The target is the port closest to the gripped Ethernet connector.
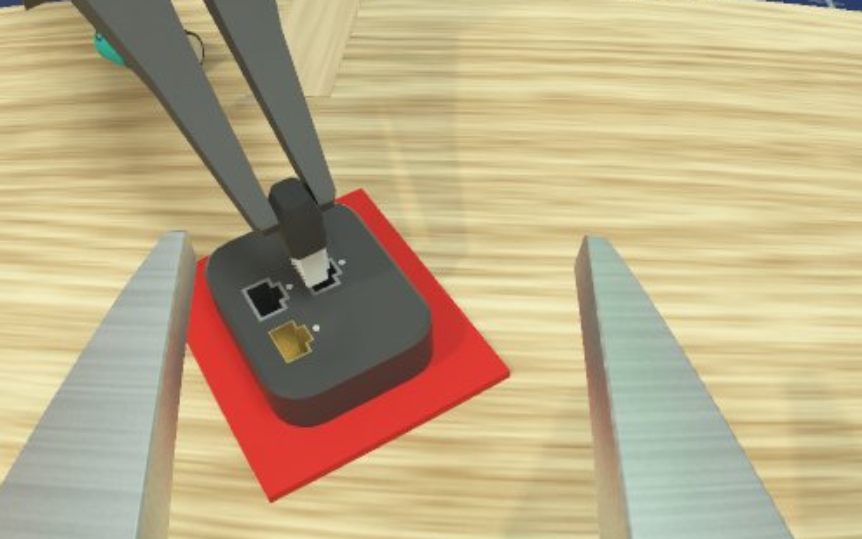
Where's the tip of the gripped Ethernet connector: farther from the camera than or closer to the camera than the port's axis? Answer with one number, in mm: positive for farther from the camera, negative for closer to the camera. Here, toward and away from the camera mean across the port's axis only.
-4.9
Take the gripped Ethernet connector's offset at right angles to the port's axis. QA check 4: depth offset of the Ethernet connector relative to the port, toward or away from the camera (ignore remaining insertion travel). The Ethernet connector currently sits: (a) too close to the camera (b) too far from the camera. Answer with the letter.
a
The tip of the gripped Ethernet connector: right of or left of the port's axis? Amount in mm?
left, 1.9 mm
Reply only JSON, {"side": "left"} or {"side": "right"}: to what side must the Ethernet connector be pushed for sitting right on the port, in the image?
{"side": "right"}
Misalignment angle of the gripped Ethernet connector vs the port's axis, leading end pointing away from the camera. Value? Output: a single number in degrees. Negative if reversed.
1
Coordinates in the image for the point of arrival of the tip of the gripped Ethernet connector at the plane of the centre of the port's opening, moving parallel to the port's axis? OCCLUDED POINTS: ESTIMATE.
[313, 287]
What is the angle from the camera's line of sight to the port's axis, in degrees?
42°
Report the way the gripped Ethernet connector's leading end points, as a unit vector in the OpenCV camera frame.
[0.06, 0.63, 0.78]
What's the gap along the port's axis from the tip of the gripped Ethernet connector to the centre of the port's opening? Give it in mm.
7.7 mm
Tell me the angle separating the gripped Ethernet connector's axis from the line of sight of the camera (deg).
41°
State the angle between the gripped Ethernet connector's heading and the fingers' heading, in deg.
68°
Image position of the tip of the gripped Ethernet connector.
[310, 270]
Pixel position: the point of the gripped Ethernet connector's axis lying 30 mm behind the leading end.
[291, 200]
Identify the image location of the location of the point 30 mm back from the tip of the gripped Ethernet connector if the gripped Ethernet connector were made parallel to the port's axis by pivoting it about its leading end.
[294, 197]
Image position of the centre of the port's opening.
[317, 274]
